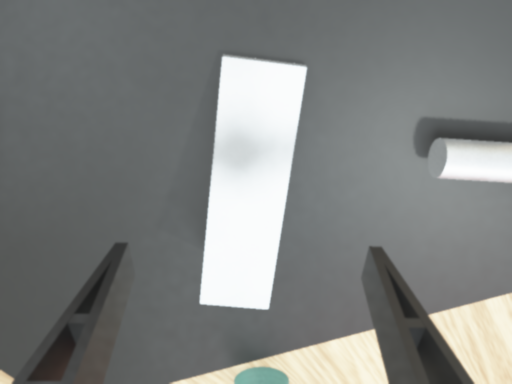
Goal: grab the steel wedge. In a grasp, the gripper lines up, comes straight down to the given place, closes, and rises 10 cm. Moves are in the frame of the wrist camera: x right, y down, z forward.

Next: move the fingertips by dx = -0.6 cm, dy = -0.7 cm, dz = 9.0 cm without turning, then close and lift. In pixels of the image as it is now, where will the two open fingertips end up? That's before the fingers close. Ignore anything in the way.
(174, 216) and (306, 218)

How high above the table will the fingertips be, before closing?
1.4 cm

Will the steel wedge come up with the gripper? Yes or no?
Yes

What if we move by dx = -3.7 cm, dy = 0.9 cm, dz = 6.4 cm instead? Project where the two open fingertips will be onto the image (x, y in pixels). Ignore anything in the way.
(92, 256) and (243, 258)

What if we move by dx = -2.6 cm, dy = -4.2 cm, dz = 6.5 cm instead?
(119, 140) and (268, 143)

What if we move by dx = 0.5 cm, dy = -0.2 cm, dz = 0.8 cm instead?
(155, 248) and (374, 252)

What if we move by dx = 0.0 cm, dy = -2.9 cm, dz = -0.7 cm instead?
(123, 155) and (372, 159)

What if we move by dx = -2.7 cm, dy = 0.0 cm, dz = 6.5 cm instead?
(114, 235) and (265, 237)

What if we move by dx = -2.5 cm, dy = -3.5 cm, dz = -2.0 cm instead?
(2, 127) and (283, 133)
